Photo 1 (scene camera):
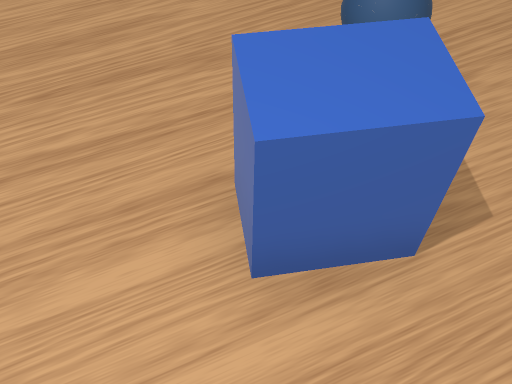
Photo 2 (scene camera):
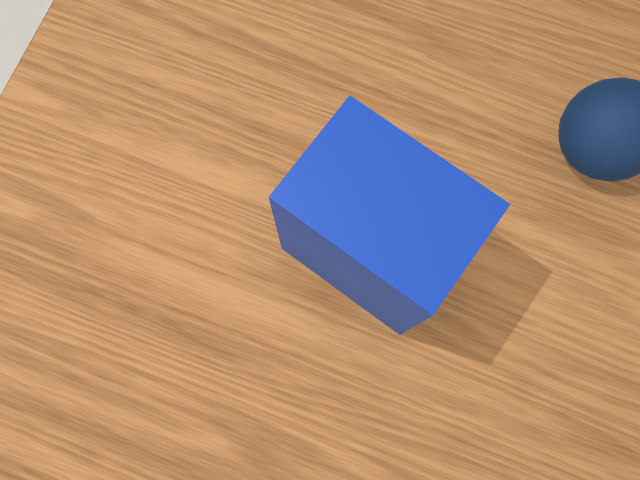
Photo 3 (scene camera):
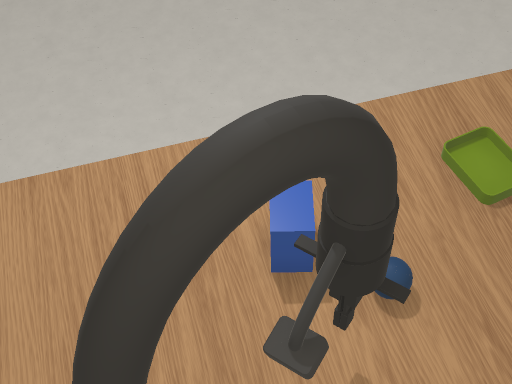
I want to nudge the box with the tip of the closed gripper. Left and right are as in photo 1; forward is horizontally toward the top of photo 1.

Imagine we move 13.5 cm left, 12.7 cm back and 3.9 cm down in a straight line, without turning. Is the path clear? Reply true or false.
false
